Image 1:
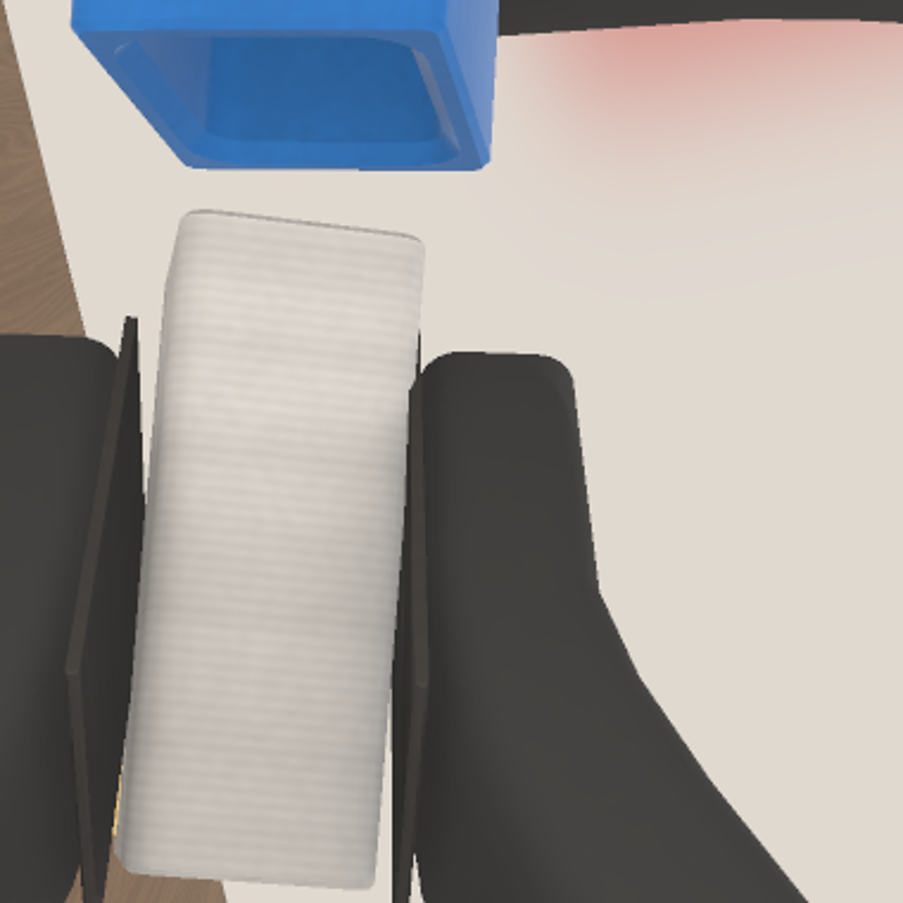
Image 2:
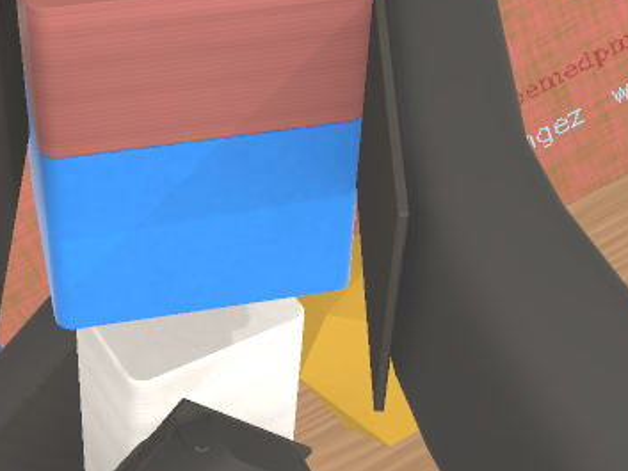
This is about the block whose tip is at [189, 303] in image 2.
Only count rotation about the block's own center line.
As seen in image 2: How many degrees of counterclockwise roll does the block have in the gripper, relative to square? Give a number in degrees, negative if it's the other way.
7
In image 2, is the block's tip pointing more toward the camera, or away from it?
toward
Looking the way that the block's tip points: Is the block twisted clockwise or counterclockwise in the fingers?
clockwise
